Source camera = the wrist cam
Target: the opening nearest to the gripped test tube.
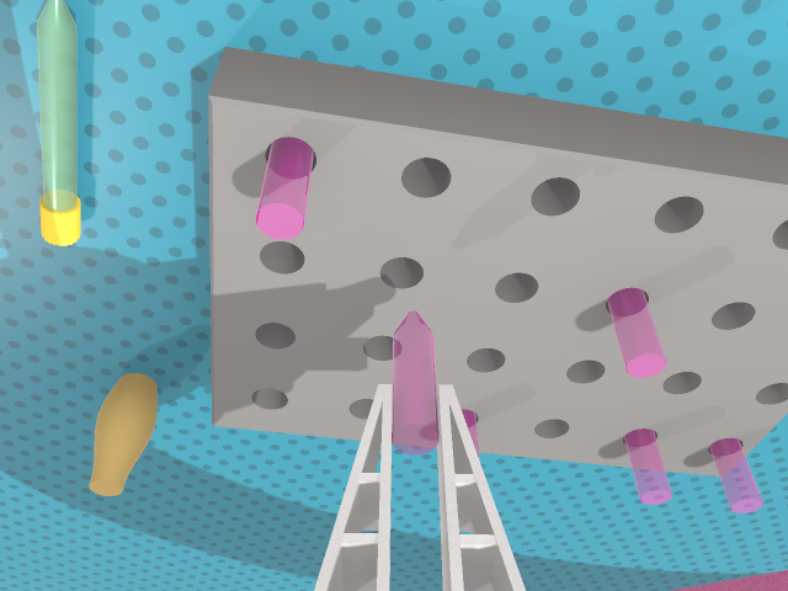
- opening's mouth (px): [401, 273]
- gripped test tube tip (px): [413, 314]
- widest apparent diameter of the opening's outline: 44 px
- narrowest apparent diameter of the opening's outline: 31 px
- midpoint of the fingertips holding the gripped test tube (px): [414, 403]
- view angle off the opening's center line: 44°
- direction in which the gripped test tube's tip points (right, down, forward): [0.01, -0.63, 0.78]
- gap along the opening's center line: 14.6 mm
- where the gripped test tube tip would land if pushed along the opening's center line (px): [412, 274]
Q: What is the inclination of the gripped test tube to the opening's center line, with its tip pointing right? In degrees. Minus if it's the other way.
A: 0
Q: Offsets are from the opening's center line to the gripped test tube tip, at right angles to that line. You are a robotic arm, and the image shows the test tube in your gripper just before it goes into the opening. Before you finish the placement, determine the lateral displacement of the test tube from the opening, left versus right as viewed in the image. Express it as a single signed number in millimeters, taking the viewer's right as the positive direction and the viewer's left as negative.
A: +2.9 mm
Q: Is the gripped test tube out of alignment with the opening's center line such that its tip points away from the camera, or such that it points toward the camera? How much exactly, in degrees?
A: away, 7°
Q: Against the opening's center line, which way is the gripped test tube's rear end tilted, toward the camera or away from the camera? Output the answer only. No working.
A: toward
